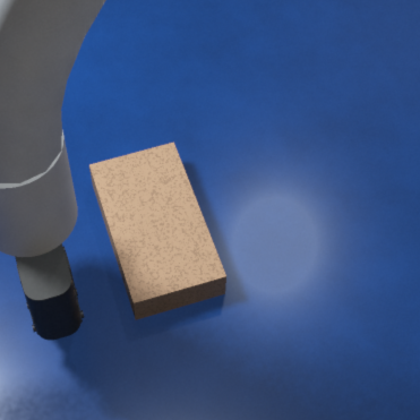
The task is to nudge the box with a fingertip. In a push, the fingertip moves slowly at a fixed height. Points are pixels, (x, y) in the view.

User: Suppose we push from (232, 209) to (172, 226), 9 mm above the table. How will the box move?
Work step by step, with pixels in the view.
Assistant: In the view, it goes mostly left.
The center of mass is at (155, 227).
The push's line passes through the center of mass.
Pushing left, through the center of mass, slides it with almost no turn.
Answer: It slides along with almost no turn.
